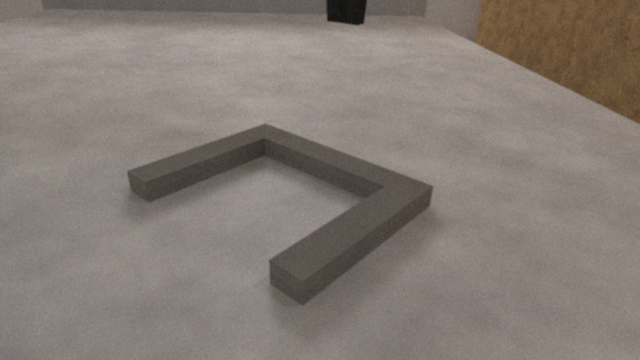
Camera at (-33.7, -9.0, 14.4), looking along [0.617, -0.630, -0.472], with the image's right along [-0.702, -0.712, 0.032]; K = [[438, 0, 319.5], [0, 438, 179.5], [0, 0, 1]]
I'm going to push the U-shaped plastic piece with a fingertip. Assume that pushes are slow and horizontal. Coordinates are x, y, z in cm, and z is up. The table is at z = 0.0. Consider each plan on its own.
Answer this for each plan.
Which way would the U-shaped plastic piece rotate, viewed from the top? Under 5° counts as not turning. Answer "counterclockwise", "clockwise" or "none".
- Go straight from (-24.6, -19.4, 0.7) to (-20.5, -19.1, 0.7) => clockwise
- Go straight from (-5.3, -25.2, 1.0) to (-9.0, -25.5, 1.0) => none
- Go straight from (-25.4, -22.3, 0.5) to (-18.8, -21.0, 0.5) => clockwise
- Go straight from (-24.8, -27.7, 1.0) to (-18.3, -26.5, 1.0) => none
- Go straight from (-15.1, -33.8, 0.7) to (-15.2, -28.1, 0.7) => none
